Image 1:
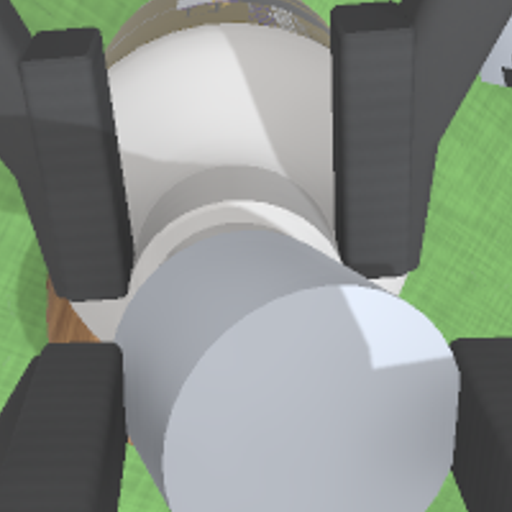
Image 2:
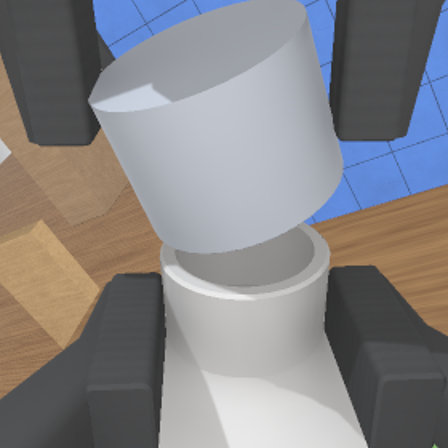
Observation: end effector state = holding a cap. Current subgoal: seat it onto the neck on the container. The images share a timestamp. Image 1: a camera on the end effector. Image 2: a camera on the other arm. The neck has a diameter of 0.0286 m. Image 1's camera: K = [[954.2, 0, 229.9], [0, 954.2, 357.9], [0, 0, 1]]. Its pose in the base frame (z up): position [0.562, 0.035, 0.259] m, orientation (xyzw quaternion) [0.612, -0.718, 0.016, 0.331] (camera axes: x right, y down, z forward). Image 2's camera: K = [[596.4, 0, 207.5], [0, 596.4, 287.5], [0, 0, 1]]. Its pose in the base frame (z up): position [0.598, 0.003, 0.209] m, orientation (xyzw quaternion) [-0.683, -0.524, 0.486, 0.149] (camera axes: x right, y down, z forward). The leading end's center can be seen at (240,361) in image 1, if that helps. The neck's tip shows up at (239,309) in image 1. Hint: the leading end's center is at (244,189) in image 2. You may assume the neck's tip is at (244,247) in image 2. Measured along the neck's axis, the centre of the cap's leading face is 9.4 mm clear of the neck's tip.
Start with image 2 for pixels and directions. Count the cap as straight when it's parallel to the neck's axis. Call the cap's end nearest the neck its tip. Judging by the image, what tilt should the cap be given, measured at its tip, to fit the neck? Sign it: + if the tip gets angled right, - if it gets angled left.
-18°

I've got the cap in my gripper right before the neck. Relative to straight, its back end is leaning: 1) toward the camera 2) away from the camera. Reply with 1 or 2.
1

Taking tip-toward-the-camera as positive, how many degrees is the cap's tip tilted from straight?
-6 degrees

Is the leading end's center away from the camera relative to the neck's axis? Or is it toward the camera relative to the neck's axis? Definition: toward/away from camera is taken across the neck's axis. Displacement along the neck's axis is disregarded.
away

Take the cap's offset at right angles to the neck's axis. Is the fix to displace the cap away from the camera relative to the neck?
No
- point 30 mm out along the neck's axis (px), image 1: (247,432)
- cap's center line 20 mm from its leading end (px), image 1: (305,427)
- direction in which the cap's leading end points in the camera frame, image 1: [-0.32, -0.34, 0.88]
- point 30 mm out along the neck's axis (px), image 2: (243,62)
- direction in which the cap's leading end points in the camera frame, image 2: [0.34, 0.72, 0.60]
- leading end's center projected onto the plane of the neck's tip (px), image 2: (244,239)
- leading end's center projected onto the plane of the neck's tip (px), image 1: (238,328)

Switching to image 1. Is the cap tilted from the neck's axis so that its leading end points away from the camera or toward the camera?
away

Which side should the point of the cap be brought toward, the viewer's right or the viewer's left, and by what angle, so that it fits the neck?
The viewer's right, 18°
